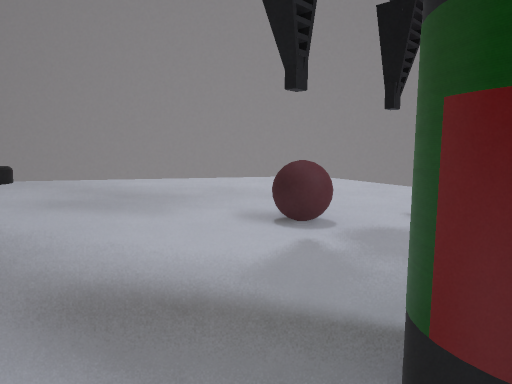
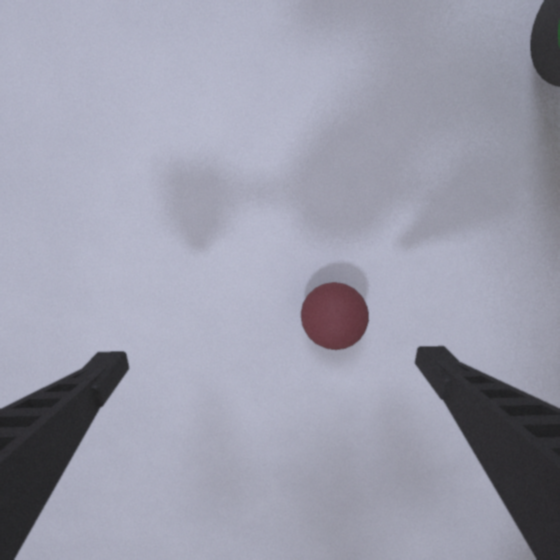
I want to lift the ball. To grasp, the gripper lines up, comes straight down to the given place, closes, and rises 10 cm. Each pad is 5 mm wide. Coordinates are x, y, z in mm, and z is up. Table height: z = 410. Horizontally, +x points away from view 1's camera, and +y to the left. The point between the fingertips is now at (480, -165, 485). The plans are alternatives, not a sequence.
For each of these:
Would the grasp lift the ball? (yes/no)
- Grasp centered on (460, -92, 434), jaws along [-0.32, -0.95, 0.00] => no
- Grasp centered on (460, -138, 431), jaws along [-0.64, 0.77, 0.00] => yes
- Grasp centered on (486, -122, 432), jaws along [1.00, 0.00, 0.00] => no
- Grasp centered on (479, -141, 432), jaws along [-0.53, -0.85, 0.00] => no
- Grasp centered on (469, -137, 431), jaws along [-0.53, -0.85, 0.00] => yes
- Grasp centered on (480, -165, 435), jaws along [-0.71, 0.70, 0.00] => no
